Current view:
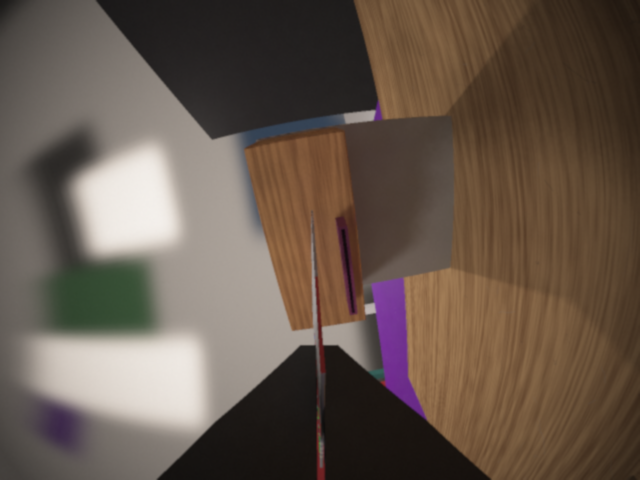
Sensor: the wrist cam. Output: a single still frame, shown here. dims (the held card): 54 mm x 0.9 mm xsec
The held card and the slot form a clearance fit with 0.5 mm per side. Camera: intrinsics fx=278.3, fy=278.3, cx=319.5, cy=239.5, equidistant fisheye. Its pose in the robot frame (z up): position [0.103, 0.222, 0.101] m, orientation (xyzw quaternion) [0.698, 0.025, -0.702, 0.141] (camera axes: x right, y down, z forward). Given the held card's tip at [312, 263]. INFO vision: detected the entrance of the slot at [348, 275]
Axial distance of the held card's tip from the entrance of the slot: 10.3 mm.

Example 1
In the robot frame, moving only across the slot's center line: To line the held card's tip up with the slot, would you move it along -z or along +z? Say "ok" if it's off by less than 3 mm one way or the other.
-z

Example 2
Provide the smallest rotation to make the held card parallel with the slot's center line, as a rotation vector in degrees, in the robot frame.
[0, 0, 0]

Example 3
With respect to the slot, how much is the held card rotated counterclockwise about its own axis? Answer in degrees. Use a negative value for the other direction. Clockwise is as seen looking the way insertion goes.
-9

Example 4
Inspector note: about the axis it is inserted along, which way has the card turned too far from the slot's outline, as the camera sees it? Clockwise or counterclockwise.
clockwise

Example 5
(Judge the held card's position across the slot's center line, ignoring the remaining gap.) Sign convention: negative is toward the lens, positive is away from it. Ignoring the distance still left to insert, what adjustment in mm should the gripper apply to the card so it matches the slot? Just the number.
17

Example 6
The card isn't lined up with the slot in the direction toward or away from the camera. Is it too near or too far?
Too near
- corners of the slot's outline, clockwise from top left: [341, 230], [345, 229], [355, 312], [351, 312]
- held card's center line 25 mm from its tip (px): [314, 293]
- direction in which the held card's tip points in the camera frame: [-0.05, -0.43, 0.90]
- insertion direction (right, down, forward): [-0.05, -0.43, 0.90]
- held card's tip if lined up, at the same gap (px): [351, 285]
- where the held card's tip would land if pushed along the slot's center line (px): [312, 253]
